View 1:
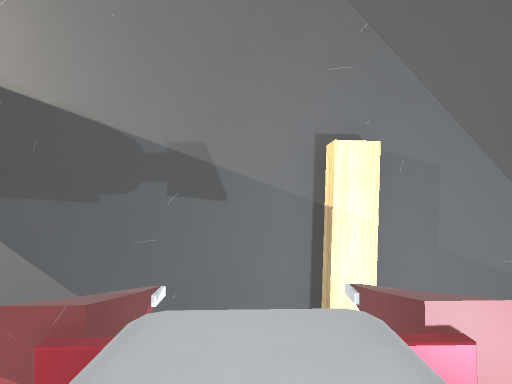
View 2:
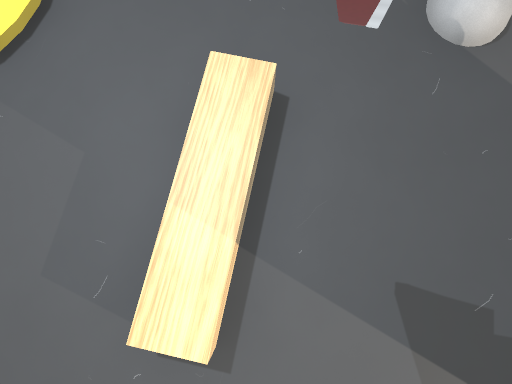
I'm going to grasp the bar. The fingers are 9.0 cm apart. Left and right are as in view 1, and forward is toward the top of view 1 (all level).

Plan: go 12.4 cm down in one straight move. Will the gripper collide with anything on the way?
No
